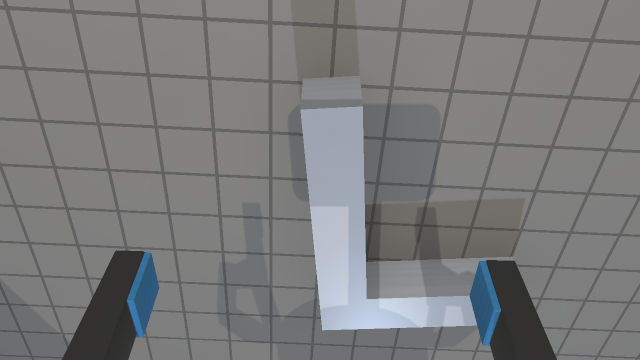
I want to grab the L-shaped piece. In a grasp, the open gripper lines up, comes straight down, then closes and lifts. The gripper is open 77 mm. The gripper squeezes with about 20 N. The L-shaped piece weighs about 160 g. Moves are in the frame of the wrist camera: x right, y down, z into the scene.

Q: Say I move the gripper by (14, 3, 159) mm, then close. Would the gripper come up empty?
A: No

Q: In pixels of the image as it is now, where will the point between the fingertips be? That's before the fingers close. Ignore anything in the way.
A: (343, 228)

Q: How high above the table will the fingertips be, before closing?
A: 13 mm
